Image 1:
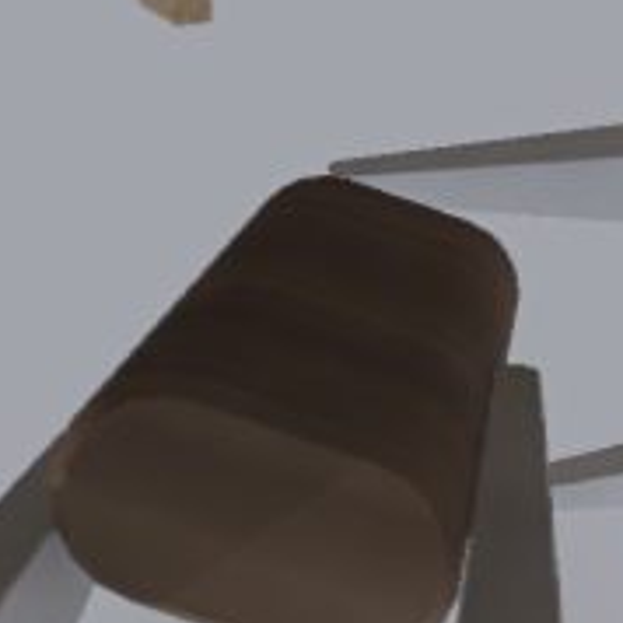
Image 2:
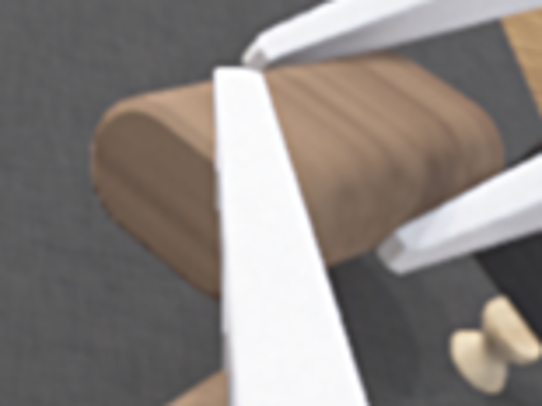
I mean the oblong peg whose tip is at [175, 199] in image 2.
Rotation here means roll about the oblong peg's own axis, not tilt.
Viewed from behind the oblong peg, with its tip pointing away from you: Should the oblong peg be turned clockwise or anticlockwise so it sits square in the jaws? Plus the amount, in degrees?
19.5° anticlockwise
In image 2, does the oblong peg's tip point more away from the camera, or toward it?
toward
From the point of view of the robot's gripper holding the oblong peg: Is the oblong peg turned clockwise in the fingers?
yes
